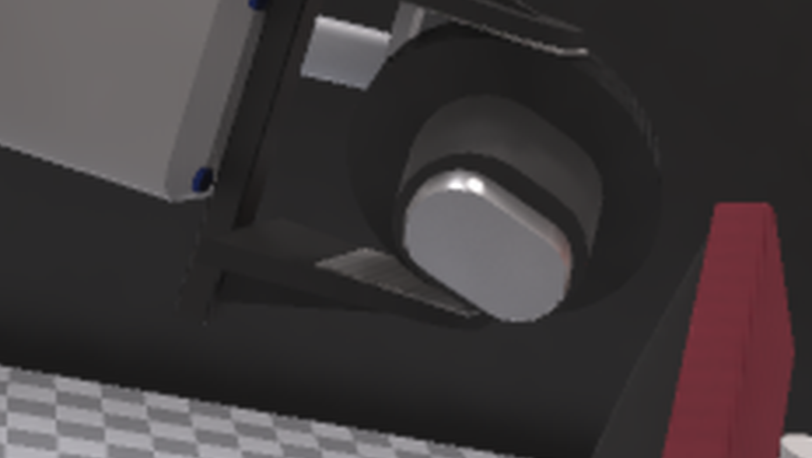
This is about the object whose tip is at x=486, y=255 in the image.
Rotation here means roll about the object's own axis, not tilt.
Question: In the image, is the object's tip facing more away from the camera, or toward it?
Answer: toward
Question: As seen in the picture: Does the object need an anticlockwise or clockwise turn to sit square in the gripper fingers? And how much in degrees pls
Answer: 20 degrees anticlockwise
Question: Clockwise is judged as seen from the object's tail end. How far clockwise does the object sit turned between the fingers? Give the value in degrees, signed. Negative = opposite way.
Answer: -20
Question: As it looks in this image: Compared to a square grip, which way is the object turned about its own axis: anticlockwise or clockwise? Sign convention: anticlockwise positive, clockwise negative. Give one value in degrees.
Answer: -20
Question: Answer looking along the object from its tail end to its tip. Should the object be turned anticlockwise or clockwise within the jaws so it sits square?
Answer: clockwise
